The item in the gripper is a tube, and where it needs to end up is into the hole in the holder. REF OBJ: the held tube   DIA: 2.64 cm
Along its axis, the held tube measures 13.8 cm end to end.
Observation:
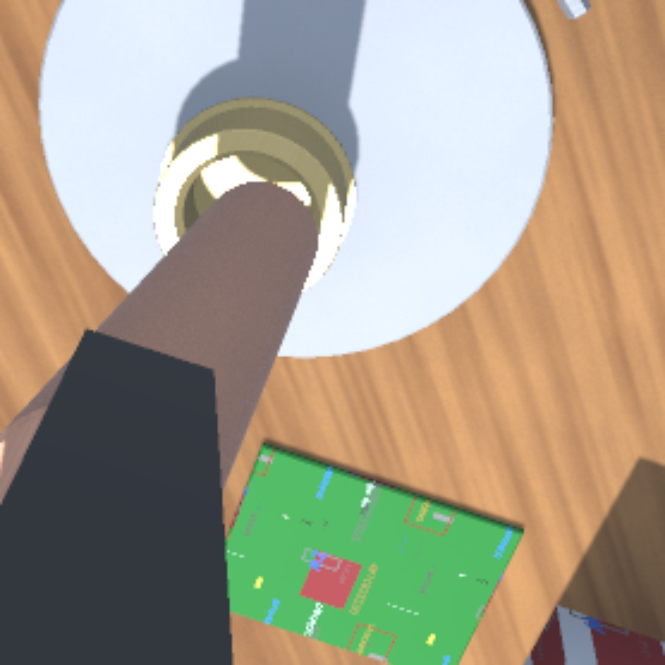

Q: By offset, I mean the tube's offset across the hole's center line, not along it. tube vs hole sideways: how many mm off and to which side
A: 3.9 mm, right
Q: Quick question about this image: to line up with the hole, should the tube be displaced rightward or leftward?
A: It should be displaced leftward.
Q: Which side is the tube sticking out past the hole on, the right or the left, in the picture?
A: right
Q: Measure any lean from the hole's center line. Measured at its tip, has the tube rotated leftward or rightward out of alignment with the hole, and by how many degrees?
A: Rightward, 4°
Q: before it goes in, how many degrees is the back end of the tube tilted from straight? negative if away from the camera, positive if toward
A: +9°
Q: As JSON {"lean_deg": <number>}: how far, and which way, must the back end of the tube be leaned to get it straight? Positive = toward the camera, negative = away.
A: {"lean_deg": -9}
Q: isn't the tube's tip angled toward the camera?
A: no
